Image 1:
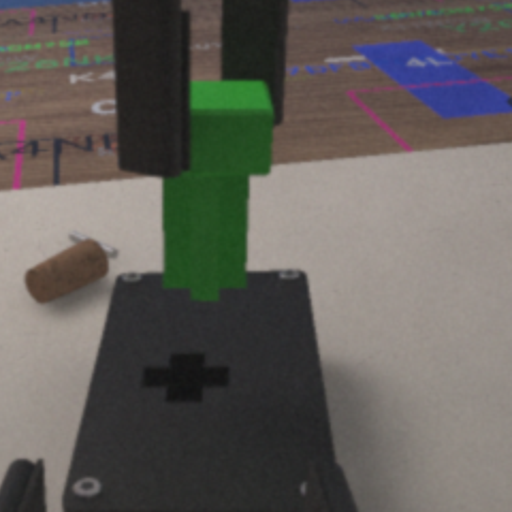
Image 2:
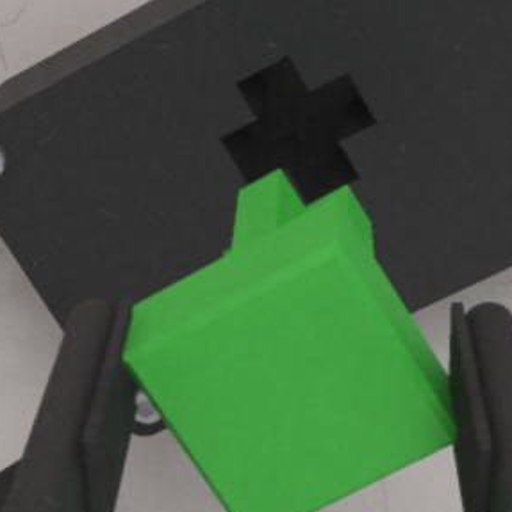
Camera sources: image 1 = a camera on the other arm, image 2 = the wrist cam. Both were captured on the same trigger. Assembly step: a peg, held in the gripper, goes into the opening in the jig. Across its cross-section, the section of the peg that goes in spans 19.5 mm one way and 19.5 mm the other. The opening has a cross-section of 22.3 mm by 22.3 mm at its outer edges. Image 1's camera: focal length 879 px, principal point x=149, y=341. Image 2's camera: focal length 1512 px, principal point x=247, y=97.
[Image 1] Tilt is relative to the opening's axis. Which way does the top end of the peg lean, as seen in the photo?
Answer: Right
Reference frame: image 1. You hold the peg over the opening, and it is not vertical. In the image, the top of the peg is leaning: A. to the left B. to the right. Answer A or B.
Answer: B
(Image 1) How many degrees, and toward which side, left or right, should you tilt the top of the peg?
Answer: 2.1 degrees, left
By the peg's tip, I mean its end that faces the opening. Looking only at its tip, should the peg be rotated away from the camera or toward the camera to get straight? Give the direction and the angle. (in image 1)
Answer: Away from the camera, 2.6°
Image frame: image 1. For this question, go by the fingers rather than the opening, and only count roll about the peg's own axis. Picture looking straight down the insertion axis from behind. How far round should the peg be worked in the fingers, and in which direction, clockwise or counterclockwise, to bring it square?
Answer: 30.6° clockwise
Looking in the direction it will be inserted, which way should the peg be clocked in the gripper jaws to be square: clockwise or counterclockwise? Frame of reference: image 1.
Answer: Clockwise
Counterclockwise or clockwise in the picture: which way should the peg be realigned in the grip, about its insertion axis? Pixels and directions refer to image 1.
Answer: clockwise
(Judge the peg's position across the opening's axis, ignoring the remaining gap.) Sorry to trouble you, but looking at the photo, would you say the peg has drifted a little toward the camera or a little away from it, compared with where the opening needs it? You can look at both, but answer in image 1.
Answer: toward
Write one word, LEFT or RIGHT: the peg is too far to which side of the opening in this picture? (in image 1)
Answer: RIGHT
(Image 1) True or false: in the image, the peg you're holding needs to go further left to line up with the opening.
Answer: True
